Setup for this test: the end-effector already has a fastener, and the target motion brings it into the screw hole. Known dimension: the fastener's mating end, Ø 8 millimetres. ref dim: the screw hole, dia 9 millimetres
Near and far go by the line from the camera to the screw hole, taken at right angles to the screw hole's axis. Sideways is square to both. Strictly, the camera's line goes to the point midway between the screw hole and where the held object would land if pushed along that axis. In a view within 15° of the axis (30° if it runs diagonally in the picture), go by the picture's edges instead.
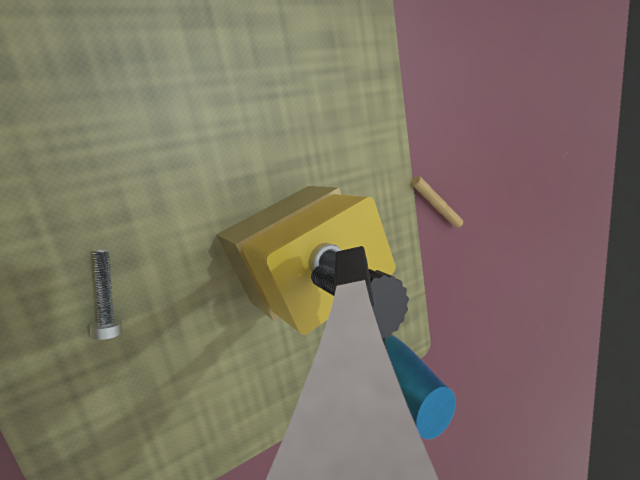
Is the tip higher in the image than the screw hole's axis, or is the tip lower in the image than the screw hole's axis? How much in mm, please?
lower, 5.9 mm

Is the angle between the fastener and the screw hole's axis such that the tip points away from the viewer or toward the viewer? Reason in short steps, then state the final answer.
If it were straight, the fastener would be seen about 34° from end-on
It's seen about 32° from end-on
Its back end leans 34 - 32 = 2° toward the viewer, so its tip points away from the viewer
So: away

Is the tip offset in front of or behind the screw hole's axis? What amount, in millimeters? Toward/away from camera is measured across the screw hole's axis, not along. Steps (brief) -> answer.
Tip at [320, 275], screw hole at [330, 262]
Gap along the axis ≈ 1.8 mm
Pushed straight in, it lands at [317, 274]
Its miss has a component of 7.1 px toward the viewer
Scale that way ≈ 2.24 px/mm
Offset = 7.1 / 2.24 = 3.2 mm
So: in front, 3.2 mm

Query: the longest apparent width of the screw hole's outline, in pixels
24 px

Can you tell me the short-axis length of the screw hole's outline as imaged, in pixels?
20 px

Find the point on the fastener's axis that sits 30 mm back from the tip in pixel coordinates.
[367, 300]

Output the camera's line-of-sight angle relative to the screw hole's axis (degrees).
34 degrees

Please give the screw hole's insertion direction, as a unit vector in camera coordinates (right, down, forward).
[-0.51, -0.15, 0.85]

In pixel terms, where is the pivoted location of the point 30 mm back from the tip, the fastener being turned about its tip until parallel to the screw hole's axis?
[371, 298]
